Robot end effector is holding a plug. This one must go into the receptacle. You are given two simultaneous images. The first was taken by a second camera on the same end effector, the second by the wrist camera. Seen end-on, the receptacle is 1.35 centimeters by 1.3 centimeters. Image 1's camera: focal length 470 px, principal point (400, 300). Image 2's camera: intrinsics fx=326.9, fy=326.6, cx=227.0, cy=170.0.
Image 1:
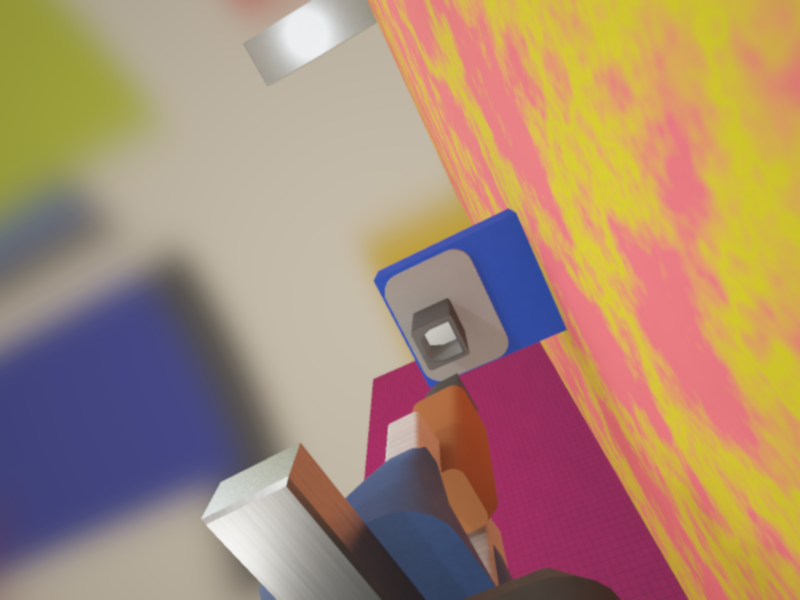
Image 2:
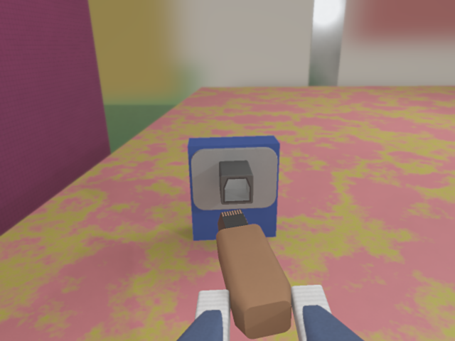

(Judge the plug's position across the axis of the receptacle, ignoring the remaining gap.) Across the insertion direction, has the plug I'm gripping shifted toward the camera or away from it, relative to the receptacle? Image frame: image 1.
It has shifted away from the camera.

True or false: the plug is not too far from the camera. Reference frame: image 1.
False

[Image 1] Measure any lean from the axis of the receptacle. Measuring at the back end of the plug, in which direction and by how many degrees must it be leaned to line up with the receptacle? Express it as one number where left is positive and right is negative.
-2.1°

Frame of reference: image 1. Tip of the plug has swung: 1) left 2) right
2

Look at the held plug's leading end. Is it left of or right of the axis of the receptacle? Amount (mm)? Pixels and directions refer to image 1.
Right, 2.0 mm

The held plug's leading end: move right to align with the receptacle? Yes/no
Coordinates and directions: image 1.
No

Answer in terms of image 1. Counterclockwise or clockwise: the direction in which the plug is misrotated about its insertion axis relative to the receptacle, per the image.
counterclockwise

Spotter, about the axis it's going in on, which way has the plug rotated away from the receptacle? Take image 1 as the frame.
Counterclockwise

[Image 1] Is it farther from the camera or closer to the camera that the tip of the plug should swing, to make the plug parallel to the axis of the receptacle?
Closer

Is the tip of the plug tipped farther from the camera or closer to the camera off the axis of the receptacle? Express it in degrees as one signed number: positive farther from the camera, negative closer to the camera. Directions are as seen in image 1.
6.1
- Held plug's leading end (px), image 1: (449, 398)
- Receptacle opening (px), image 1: (440, 343)
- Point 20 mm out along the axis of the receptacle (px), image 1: (441, 364)
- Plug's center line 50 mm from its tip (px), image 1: (448, 488)
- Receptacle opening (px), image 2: (237, 190)
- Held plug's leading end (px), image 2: (231, 222)
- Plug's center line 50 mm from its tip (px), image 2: (262, 304)
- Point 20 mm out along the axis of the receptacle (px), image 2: (240, 206)
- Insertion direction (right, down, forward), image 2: [-0.06, -0.35, 0.93]
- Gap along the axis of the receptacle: 35.2 mm
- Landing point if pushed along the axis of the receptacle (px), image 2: (227, 190)
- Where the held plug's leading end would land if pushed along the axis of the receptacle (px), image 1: (446, 355)

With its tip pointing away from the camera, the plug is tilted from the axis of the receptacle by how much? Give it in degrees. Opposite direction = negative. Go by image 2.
-1.3

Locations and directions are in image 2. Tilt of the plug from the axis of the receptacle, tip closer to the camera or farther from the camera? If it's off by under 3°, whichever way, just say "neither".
neither
